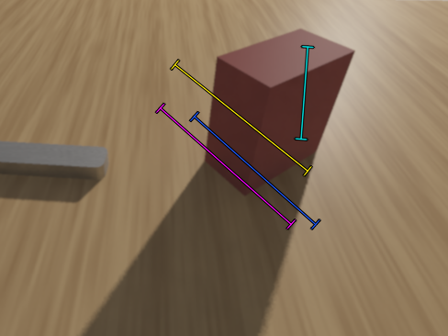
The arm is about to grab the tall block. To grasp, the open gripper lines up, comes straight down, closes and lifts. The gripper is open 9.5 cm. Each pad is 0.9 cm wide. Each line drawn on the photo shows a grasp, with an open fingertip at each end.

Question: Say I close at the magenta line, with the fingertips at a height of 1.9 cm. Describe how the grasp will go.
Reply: The fingers miss it, and close on air.
